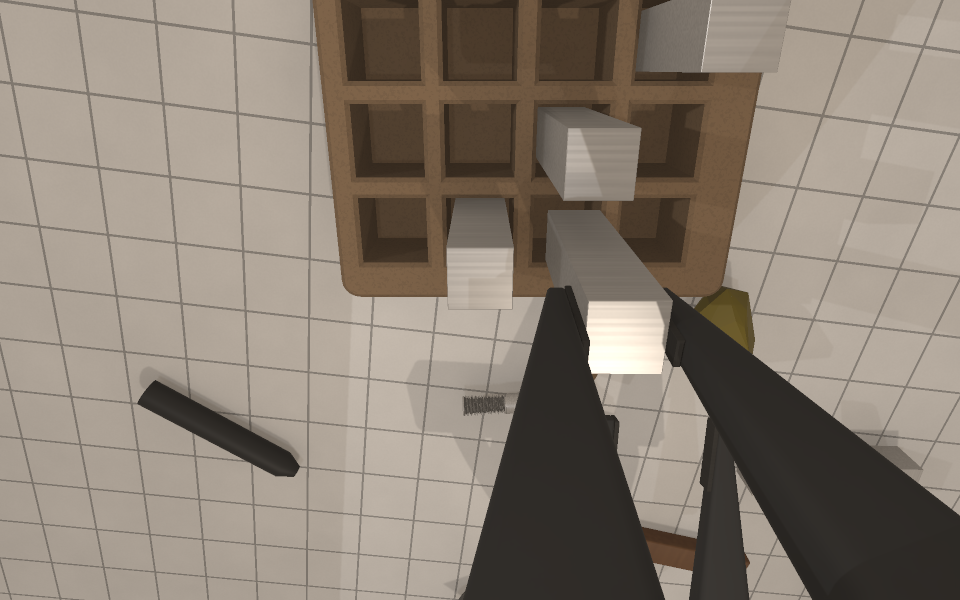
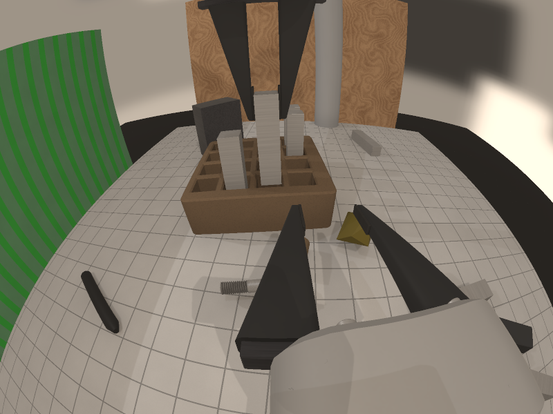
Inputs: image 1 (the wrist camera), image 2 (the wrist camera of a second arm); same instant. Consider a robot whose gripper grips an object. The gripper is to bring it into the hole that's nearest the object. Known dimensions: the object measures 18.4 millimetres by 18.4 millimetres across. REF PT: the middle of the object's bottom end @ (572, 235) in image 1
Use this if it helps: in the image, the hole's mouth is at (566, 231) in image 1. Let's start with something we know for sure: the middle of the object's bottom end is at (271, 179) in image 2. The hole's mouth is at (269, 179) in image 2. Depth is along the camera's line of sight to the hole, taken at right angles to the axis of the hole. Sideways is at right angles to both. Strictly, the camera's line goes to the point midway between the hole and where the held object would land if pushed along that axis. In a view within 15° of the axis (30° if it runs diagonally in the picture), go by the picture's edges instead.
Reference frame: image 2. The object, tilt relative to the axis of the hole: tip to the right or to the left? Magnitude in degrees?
right, 0.3°
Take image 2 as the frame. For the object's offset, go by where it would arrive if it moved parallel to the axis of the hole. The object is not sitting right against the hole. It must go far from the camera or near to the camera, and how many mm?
Far from the camera, by 1.2 mm.
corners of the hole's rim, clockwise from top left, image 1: (534, 198), (603, 198), (597, 263), (532, 263)
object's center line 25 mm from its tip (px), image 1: (583, 257)
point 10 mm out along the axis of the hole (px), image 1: (571, 239)
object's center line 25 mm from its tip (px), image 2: (269, 155)
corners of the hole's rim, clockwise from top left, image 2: (256, 173), (281, 172), (282, 185), (255, 187)
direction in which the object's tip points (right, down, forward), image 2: [0.03, 0.76, 0.65]
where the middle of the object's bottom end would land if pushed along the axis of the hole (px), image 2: (271, 179)
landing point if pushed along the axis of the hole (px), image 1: (572, 235)
